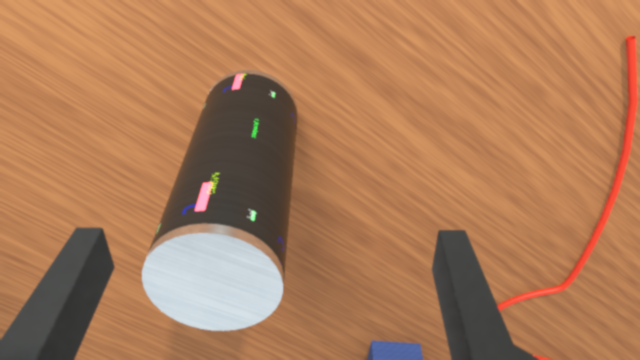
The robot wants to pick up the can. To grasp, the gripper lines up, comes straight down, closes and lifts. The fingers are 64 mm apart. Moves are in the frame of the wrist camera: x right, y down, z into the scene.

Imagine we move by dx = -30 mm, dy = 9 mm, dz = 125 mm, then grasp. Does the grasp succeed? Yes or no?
Yes
